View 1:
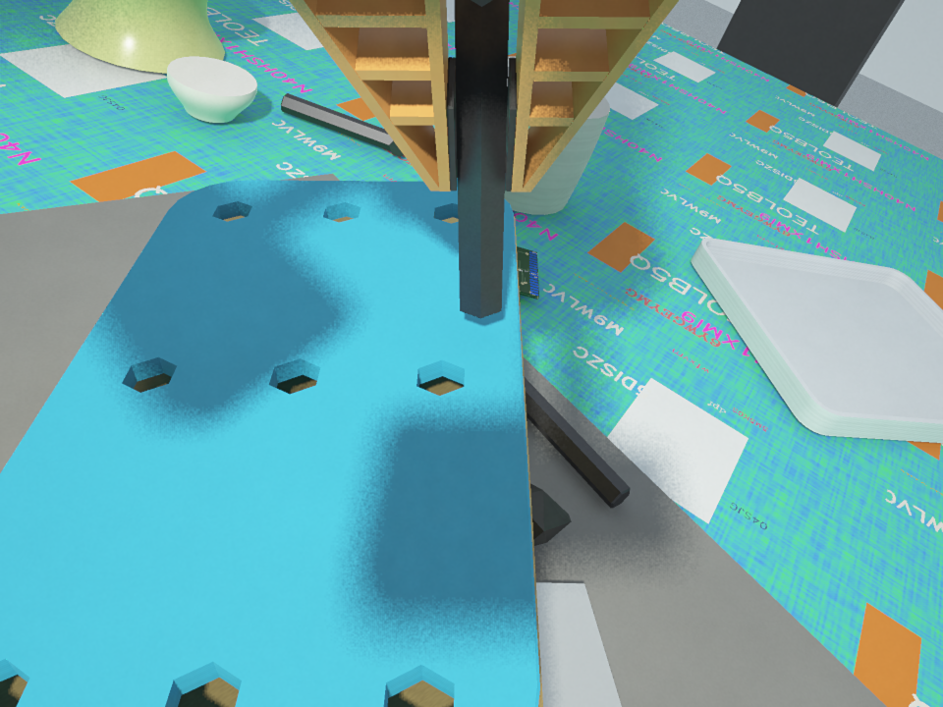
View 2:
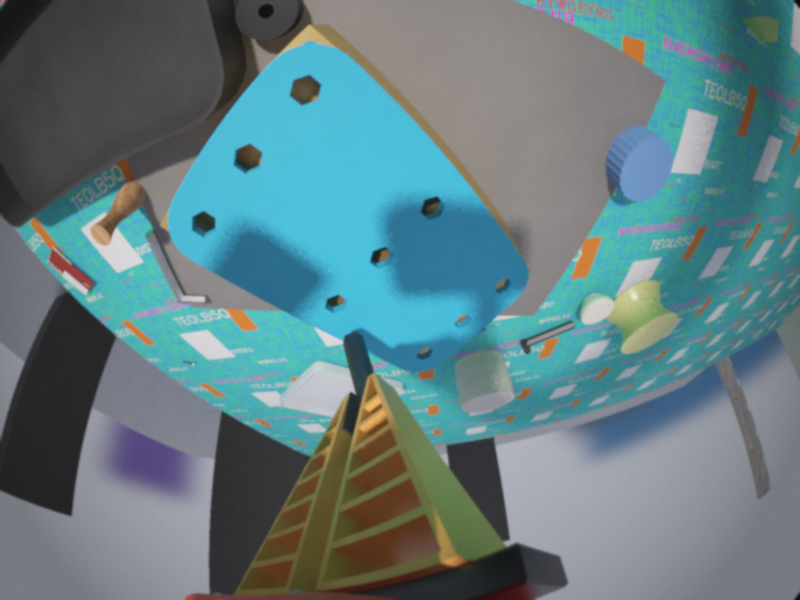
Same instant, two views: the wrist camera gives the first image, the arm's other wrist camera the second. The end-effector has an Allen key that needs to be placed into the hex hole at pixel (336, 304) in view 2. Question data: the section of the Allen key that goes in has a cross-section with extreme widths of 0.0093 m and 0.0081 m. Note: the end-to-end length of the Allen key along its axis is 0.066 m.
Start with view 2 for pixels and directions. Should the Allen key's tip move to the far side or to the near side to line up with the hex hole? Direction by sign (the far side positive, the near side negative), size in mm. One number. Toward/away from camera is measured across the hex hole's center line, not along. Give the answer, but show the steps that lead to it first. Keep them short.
View 2: leading end at (352, 338), hex hole at (336, 304)
View 1: leading end at (480, 306), hex hole at (440, 377)
Let g be the gap along the axis, d the offset away from view 2's camera, and s the offset to the right in view 2
s ≈ 3.1 mm
In view 2 it looks 15.9 mm out along the axis: 0.63 g + 0.77 d - 0.01 s = 15.9
In view 1 it looks 8.2 mm across the axis (right is positive): 0.68 d - 0.74 s = 8.2
Solving: g = 6.4 mm, d = 15.4 mm
Final answer: -15.4
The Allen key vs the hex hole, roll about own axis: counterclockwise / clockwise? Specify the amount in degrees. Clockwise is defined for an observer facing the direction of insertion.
0°
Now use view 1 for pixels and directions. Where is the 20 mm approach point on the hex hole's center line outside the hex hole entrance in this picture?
(438, 289)
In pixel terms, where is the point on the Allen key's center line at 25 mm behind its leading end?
(481, 190)
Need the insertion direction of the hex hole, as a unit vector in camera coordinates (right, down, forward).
[0.00, 0.77, 0.64]
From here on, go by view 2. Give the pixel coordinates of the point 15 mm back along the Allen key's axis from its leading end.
(359, 364)
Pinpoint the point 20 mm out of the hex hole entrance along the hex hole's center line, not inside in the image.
(344, 338)
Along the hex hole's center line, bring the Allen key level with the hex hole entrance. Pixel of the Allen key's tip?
(349, 328)
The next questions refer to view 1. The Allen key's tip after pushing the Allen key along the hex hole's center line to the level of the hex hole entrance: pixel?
(480, 331)
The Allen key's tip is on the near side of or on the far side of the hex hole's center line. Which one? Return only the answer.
far side
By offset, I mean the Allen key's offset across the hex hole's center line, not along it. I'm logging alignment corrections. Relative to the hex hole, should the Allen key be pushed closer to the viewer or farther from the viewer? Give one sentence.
It should be pushed closer to the viewer.
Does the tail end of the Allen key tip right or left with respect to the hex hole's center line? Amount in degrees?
0°
